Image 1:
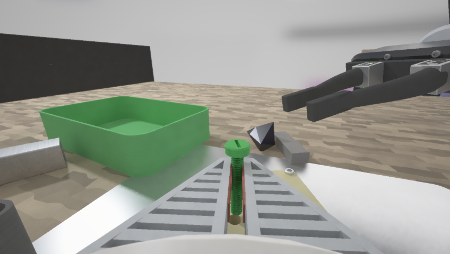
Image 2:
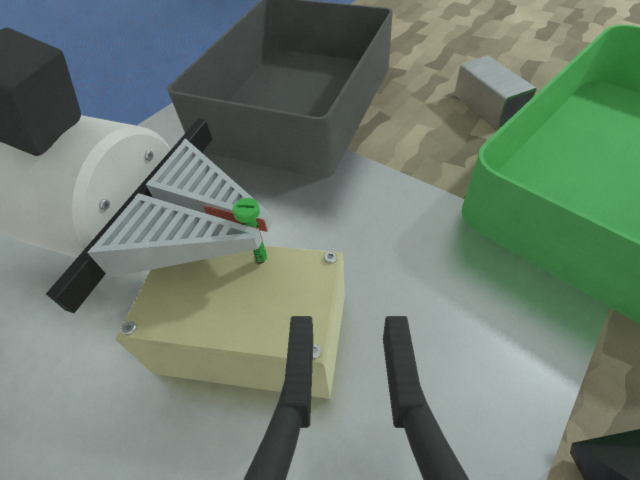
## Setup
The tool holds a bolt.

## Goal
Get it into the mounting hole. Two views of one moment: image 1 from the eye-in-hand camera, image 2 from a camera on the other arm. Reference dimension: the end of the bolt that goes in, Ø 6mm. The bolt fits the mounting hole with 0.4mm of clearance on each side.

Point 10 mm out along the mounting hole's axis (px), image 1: [234, 203]
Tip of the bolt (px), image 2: [261, 257]
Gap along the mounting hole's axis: 3 mm
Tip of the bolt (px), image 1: [236, 211]
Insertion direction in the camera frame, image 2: [0.06, 0.62, 0.78]
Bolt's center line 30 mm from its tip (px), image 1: [237, 159]
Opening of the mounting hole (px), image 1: [234, 219]
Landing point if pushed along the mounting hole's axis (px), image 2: [262, 261]
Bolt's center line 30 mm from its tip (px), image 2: [249, 218]
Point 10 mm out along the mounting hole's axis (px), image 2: [255, 247]
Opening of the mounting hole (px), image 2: [259, 258]
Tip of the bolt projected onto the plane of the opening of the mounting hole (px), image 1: [236, 216]
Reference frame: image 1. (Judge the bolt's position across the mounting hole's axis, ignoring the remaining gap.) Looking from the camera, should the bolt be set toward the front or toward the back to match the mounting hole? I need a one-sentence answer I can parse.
It should be set toward the front.
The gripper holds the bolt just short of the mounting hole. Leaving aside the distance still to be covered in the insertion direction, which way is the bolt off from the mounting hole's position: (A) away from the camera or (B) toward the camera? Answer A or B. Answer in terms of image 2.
B
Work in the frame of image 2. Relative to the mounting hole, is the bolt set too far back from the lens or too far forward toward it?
Too far forward toward the lens, 2 mm.
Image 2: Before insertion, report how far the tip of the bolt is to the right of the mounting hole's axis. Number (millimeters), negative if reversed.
1
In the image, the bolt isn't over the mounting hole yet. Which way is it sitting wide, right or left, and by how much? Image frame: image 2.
Right, 1 mm
